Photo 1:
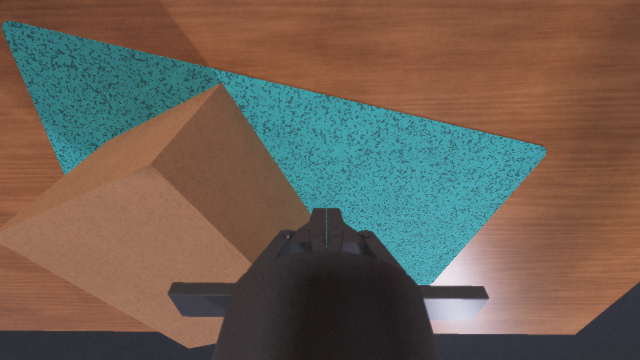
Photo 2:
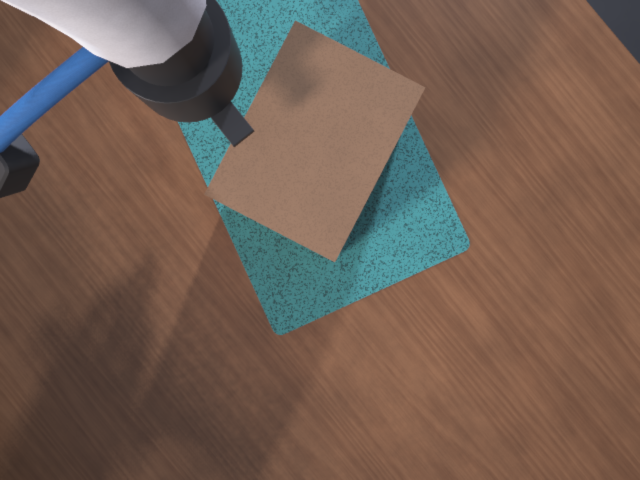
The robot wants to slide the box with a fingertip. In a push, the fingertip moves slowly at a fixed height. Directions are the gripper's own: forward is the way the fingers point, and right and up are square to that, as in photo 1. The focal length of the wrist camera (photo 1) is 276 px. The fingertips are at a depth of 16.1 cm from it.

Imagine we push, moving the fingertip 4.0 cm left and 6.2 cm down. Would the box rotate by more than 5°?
Yes
